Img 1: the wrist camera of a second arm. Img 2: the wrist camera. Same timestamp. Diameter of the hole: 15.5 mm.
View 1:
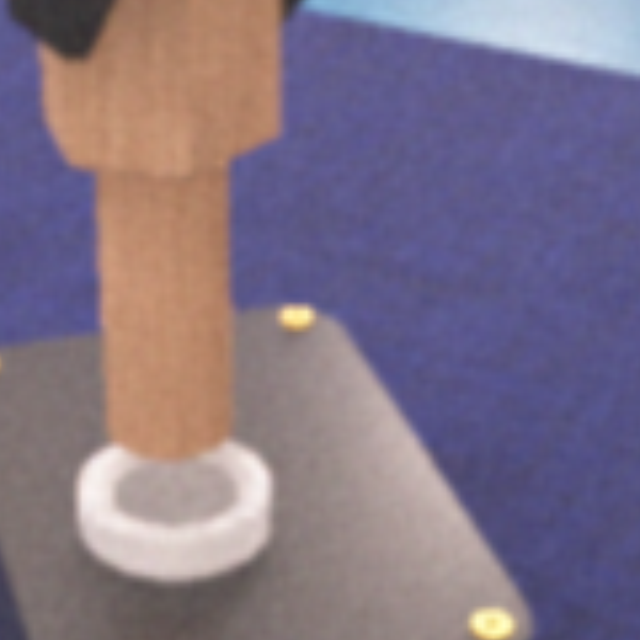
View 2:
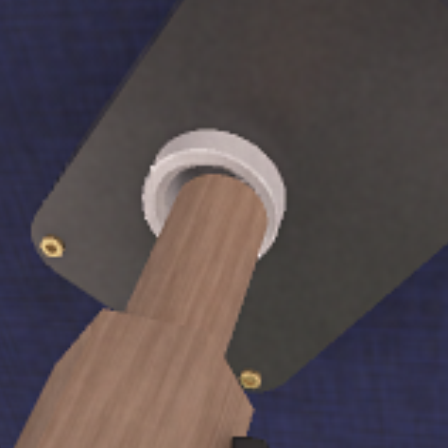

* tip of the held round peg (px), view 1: [170, 427]
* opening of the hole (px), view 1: [174, 482]
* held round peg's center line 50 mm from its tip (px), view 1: [157, 32]
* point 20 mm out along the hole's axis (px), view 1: [172, 337]
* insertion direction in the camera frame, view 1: [0.06, 0.83, 0.56]
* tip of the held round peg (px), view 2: [220, 216]
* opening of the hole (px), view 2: [209, 212]
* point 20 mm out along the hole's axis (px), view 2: [178, 290]
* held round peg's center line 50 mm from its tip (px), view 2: [130, 447]
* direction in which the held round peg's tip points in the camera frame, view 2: [0.20, -0.71, 0.67]
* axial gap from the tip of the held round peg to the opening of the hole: 5.0 mm
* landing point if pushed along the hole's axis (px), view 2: [227, 198]
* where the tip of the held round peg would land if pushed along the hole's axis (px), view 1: [170, 461]

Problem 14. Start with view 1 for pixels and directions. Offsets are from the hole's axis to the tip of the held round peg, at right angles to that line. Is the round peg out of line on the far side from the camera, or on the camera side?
On the far side from the camera, 4.5 mm.

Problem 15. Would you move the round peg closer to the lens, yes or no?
Yes

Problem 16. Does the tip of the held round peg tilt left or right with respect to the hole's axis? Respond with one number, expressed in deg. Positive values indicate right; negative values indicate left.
1

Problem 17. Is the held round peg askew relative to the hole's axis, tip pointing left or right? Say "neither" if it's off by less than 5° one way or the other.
neither

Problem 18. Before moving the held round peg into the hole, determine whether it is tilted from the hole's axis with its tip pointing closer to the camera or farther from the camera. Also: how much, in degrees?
closer, 1°

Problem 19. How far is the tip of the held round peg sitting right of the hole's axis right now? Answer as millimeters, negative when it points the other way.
-0.4

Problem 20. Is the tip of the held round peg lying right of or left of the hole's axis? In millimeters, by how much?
left, 0.4 mm
